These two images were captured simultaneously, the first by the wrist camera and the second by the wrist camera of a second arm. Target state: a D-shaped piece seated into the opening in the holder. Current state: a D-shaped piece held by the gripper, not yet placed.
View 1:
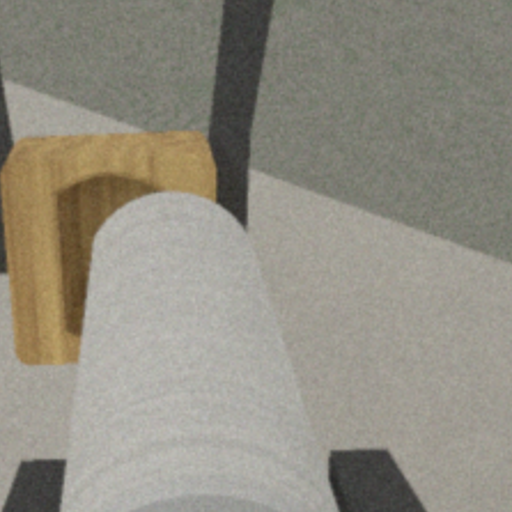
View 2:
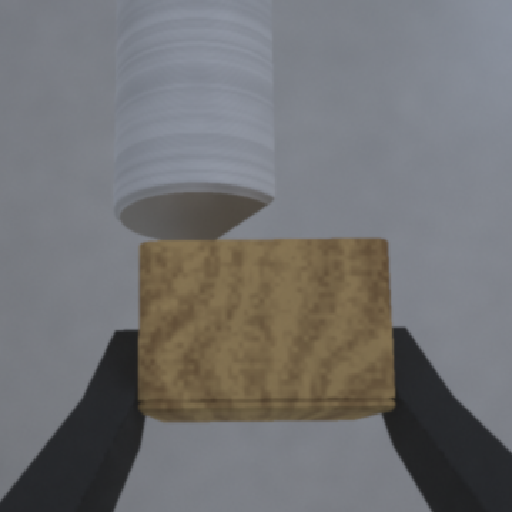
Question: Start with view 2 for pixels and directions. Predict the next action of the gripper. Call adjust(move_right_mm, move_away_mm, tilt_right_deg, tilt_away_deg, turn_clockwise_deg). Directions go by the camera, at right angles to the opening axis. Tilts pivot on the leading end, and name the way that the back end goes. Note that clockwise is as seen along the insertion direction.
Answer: adjust(11.7, -0.1, 0, -1, 25)
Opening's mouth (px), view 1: [111, 264]
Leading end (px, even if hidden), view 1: [170, 276]
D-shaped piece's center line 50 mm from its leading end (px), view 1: [178, 369]
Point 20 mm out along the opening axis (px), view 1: [110, 293]
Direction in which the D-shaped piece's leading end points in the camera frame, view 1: [0.00, -0.45, 0.89]
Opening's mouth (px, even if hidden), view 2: [259, 270]
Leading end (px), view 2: [199, 220]
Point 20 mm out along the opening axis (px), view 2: [257, 171]
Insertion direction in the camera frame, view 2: [0.01, 0.99, -0.14]
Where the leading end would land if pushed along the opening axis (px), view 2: [199, 271]
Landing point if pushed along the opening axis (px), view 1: [169, 262]
